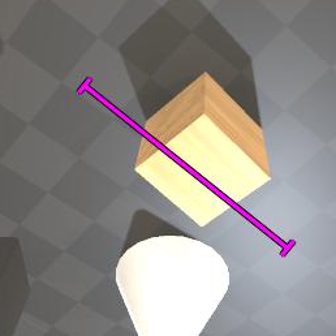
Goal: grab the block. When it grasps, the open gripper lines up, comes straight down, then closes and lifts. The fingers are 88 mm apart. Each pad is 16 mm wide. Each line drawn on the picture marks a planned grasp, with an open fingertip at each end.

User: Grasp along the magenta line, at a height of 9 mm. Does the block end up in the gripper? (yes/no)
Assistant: yes
